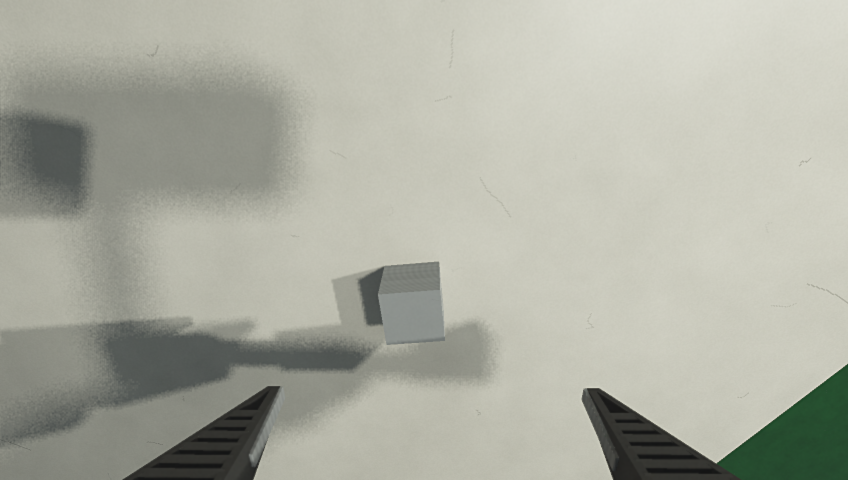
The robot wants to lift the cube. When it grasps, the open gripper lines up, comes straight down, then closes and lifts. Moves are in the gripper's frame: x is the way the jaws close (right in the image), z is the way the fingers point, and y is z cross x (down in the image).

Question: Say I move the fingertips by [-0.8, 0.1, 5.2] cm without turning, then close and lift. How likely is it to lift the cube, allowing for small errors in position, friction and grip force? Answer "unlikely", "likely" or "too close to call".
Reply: likely

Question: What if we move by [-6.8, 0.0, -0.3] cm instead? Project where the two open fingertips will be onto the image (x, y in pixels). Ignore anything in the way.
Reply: [49, 398] and [347, 400]

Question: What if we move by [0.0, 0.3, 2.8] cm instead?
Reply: [311, 340] and [554, 341]
